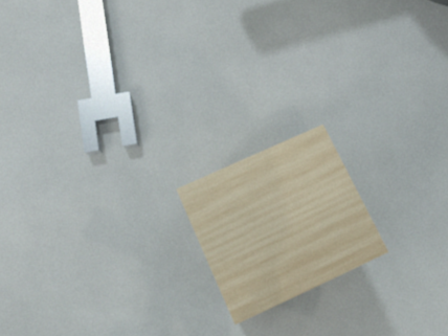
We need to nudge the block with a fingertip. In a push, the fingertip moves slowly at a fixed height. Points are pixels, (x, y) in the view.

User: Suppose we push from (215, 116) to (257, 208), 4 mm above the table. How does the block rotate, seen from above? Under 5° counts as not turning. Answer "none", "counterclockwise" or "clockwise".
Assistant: none
